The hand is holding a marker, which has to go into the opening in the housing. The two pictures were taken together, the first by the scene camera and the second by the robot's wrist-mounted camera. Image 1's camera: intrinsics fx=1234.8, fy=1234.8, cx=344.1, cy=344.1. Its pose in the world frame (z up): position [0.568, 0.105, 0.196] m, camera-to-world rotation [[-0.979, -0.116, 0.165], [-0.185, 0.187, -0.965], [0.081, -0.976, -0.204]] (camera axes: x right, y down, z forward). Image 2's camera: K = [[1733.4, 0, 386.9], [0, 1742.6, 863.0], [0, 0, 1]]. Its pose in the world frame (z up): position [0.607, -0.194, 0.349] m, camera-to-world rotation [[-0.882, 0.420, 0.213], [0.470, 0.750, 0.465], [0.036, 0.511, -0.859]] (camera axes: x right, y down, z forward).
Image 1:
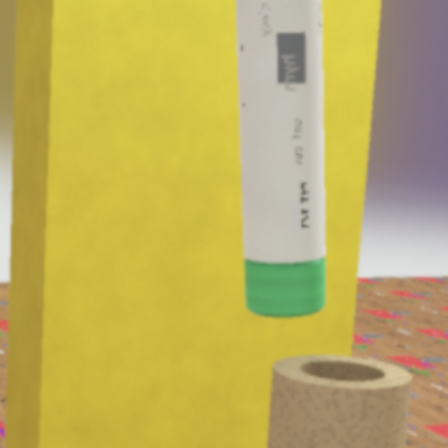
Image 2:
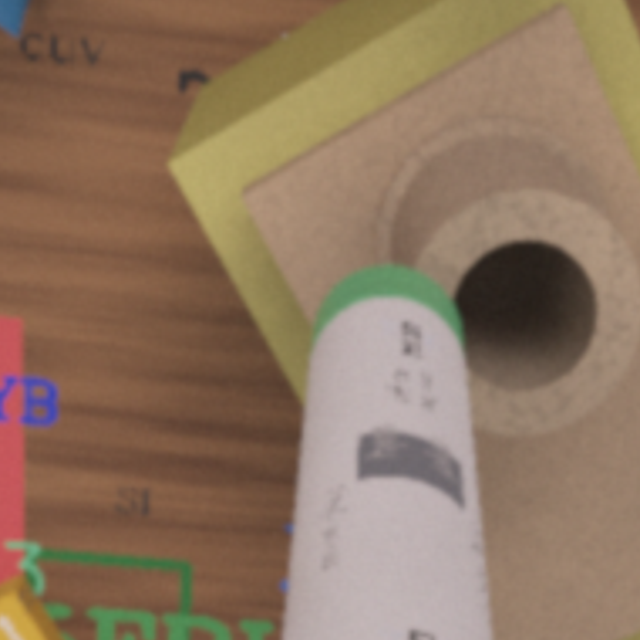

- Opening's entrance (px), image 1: (342, 370)
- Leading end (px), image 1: (285, 309)
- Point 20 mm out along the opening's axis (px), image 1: (350, 274)
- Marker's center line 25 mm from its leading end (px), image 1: (283, 191)
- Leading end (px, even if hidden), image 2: (387, 337)
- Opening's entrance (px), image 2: (523, 317)
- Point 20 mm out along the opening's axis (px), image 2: (542, 361)
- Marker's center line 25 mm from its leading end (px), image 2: (387, 424)
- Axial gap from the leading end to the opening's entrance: 9.9 mm
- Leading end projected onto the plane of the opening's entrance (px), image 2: (384, 316)
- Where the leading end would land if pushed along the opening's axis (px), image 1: (282, 354)
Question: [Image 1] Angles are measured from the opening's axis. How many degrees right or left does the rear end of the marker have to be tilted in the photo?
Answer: 5° right.
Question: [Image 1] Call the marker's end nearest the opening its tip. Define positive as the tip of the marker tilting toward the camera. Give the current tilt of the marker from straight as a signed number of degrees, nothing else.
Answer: -3
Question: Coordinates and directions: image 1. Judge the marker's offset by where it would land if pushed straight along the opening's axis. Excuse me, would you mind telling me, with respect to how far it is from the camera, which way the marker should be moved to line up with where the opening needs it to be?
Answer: Nearer the camera
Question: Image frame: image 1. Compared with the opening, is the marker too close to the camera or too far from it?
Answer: Too far
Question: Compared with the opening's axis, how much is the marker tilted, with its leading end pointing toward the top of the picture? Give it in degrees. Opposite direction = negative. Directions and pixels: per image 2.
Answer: 6
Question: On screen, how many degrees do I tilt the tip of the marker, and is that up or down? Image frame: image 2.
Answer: 6°, down
